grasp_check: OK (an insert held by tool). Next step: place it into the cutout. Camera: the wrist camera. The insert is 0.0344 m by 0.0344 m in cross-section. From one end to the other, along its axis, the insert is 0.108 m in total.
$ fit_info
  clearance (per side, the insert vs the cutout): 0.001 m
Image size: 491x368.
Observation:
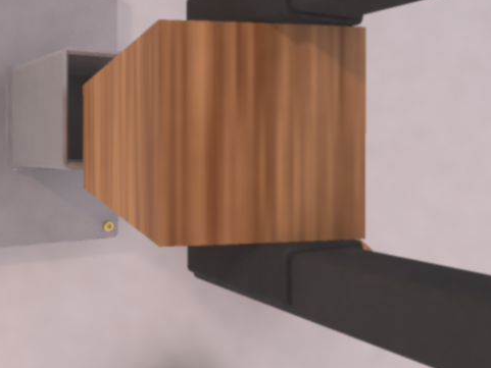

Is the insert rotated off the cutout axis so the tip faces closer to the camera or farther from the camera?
Farther

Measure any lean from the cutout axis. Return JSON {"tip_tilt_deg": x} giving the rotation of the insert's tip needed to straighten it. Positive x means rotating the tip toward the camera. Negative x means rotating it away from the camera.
{"tip_tilt_deg": 18}

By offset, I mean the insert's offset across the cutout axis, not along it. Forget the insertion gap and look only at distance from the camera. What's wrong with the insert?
Too far from the camera.
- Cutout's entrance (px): [117, 109]
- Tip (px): [133, 136]
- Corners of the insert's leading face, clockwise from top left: [82, 85], [182, 86], [182, 186], [83, 188]
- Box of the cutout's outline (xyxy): [68, 53, 162, 162]
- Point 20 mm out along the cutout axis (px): [147, 105]
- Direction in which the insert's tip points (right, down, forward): [-0.19, -0.02, 0.98]
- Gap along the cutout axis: 6 mm
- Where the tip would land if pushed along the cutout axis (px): [125, 137]
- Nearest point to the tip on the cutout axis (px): [125, 108]
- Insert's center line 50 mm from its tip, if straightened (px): [226, 133]
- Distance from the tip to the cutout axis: 10 mm
